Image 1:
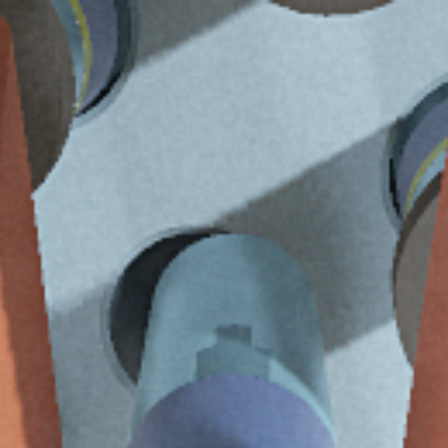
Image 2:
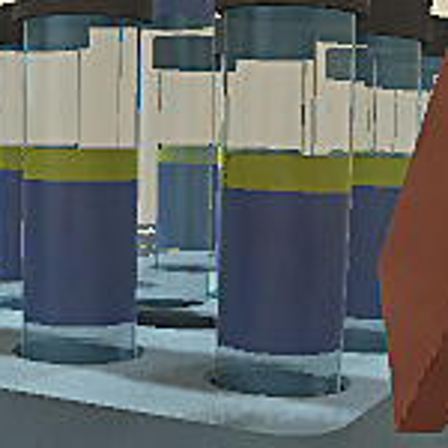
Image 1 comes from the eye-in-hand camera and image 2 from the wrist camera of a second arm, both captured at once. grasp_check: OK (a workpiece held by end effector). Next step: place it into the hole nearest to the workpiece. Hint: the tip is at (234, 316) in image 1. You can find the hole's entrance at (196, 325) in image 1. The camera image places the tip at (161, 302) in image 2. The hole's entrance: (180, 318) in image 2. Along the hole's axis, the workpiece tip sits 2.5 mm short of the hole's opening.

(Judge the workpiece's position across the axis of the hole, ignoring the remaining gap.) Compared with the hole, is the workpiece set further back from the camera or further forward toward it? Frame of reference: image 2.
Further back
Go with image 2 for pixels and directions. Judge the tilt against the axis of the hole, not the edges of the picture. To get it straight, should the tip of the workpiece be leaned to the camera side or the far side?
Lean it 3.2° to the far side.
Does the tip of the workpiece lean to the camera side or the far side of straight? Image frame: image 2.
It leans to the camera side, by 3.2°.
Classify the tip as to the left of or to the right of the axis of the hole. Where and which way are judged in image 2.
left
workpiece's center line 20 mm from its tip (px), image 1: (233, 369)
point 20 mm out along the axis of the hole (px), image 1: (182, 372)
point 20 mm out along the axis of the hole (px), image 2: (183, 211)
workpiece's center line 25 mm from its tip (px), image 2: (164, 169)
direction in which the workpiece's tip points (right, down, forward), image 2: [-0.02, 0.98, 0.20]
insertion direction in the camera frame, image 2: [-0.02, 0.97, 0.25]
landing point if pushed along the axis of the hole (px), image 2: (161, 315)
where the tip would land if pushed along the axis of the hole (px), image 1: (235, 311)
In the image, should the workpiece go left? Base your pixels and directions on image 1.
Yes
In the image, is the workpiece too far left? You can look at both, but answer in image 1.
No
